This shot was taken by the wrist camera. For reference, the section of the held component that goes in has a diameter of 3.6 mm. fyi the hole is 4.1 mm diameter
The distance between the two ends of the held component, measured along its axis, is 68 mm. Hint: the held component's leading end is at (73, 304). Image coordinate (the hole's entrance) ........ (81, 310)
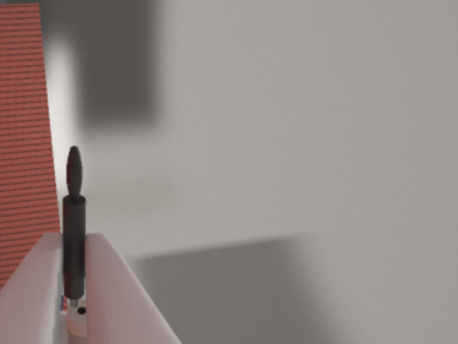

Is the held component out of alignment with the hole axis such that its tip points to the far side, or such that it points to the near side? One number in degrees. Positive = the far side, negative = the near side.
-1
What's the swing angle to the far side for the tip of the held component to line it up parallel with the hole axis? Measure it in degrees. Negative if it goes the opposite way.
1
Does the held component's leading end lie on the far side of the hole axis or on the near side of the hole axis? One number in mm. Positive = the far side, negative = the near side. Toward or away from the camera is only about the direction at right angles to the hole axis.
1.3
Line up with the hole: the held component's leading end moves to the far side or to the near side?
Near side
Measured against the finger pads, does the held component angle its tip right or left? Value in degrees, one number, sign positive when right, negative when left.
1
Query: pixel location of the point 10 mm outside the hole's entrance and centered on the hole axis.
(81, 291)
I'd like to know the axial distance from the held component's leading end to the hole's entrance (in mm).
2.1 mm
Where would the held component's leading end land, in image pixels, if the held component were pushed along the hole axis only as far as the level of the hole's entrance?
(74, 308)
